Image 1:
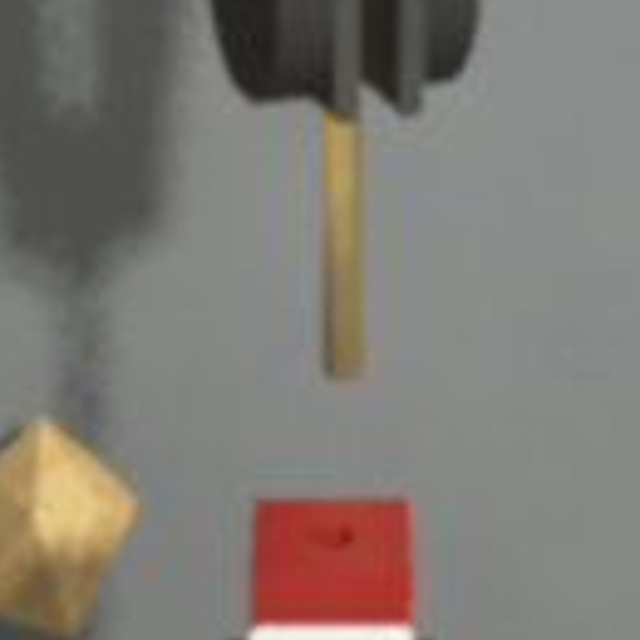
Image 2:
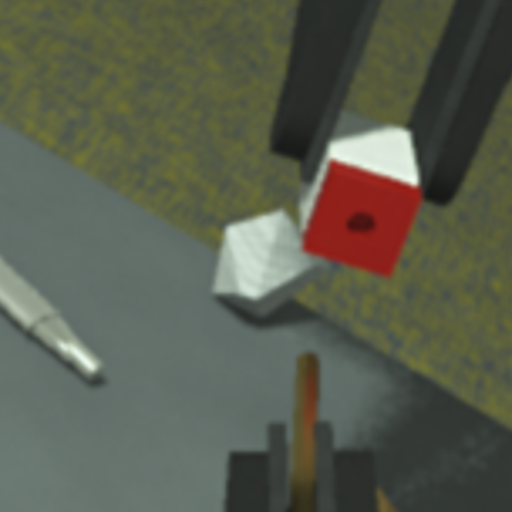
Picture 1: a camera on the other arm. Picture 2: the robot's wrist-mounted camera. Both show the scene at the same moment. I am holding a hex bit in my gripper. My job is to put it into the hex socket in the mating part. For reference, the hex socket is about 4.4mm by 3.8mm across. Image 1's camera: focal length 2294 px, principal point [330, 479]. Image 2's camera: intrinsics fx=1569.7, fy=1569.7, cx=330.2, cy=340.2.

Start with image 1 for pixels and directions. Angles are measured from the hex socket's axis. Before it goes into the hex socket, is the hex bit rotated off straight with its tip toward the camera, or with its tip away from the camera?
It's rotated with its tip toward the camera.
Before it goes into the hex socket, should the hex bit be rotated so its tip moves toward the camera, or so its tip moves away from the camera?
It should be rotated so its tip moves away from the camera.
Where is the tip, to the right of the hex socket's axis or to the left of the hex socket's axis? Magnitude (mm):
Right, 1.1 mm
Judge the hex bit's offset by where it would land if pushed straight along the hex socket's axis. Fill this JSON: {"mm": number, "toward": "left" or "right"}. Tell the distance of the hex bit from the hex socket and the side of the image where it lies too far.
{"mm": 1.1, "toward": "right"}
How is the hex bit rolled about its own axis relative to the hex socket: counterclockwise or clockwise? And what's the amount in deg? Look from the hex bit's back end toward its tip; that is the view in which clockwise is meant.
Unclear from this view: somewhere between 27° clockwise and 6° counterclockwise. A closer look or another angle would help.
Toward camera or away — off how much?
19.7 mm away from the camera.
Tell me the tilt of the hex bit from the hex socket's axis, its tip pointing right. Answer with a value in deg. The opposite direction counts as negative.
1
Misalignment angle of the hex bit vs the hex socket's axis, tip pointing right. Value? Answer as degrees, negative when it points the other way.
1
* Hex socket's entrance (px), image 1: [330, 535]
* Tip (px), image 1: [343, 376]
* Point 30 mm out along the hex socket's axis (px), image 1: [330, 197]
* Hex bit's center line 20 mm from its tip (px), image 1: [341, 157]
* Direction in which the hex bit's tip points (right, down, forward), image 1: [0.01, 0.94, 0.33]
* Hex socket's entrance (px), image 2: [361, 225]
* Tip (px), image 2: [308, 360]
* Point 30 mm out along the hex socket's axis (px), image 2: [371, 322]
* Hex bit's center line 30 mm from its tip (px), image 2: [302, 502]
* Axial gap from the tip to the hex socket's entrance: 5.3 mm
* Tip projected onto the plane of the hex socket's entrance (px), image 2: [307, 343]
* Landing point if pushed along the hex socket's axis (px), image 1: [343, 429]
